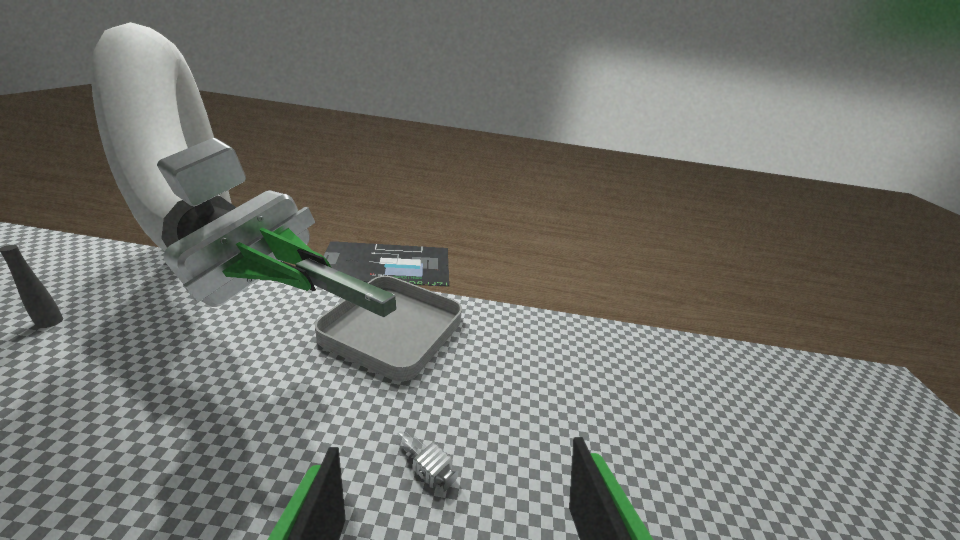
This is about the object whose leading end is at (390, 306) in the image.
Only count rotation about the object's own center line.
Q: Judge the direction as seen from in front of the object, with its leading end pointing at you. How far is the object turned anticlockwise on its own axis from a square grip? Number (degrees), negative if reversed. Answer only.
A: -15
